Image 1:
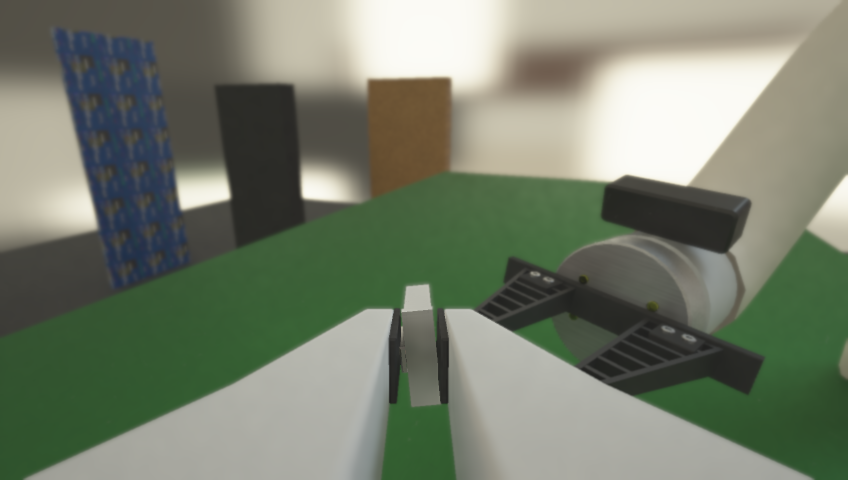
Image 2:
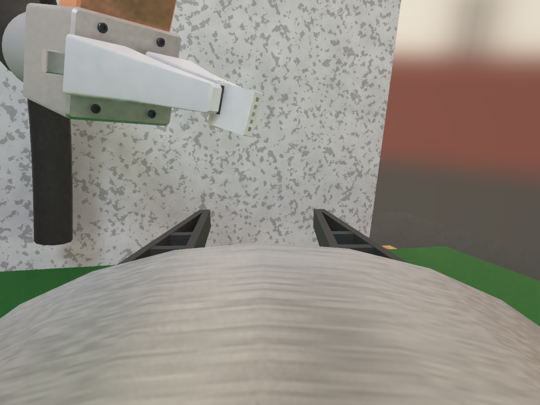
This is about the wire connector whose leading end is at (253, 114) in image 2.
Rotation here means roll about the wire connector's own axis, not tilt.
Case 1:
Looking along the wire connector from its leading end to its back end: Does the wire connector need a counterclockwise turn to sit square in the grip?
Yes
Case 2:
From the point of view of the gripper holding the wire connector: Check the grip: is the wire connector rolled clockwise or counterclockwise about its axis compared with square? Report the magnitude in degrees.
5.6° counterclockwise
